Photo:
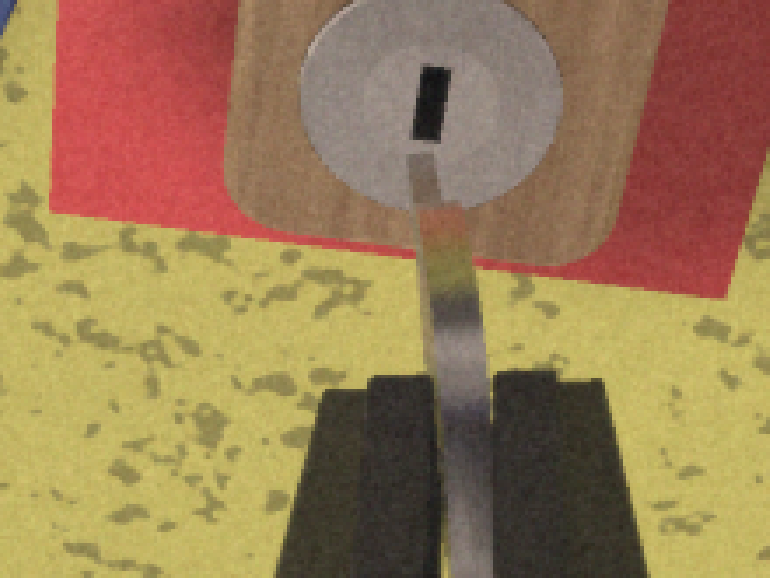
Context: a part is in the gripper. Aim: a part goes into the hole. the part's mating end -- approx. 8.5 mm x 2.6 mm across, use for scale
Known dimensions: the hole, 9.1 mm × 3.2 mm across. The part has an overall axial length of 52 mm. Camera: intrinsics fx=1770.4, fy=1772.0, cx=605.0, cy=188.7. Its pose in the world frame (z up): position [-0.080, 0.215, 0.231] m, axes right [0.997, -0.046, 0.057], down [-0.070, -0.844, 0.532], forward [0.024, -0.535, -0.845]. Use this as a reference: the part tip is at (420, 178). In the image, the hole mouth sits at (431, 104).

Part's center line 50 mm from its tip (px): (469, 484)
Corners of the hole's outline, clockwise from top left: (422, 64), (452, 68), (439, 142), (410, 138)
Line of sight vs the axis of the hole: 29°
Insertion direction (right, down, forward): [-0.06, -0.53, 0.84]
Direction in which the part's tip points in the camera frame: [-0.16, -0.45, 0.88]
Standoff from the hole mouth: 14.6 mm
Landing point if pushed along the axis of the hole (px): (424, 105)
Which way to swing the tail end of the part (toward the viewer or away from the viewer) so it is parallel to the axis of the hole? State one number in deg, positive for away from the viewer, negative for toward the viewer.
+5
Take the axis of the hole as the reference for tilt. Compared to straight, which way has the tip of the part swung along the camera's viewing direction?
Away from the camera
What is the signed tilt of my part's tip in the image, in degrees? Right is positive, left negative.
-6°
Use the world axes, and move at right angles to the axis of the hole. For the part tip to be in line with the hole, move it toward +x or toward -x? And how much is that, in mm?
+x, 0.7 mm
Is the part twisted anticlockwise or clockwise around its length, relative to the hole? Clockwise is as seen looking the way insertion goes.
Anticlockwise
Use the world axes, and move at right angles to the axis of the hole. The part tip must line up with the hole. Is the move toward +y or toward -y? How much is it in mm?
+y, 0.1 mm
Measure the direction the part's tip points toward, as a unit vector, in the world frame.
[-0.11, -0.08, -0.99]
